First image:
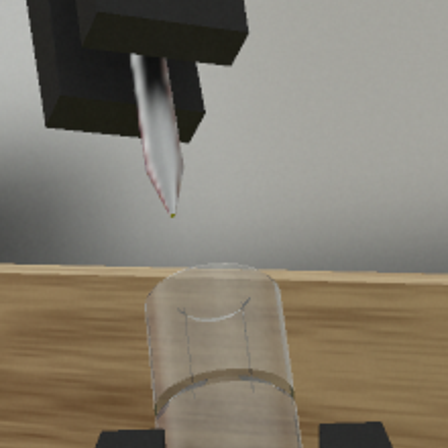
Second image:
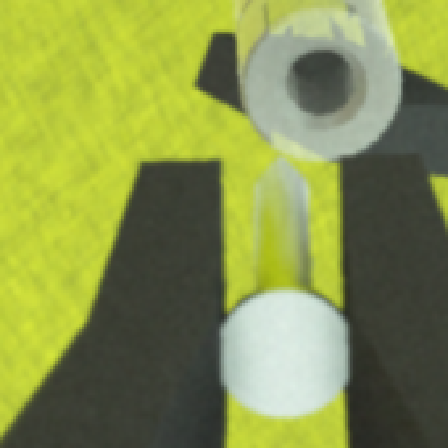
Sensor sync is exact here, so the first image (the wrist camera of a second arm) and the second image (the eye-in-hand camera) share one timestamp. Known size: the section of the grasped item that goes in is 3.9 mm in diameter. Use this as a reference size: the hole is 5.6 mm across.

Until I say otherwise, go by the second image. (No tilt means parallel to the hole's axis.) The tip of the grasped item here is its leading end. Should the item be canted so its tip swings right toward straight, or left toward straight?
Left
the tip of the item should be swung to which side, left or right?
left
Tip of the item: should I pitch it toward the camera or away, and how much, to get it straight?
Away, 2°
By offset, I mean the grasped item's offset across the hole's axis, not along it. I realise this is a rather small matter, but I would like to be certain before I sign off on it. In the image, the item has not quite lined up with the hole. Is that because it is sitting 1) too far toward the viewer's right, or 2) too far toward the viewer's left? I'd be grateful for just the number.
2
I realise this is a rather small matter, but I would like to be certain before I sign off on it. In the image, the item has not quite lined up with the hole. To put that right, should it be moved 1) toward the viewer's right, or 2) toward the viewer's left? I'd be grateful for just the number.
1
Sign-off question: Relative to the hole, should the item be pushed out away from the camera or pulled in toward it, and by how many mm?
In toward the camera, 1.2 mm
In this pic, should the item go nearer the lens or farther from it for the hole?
Nearer
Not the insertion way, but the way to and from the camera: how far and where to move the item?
1.2 mm closer to the camera
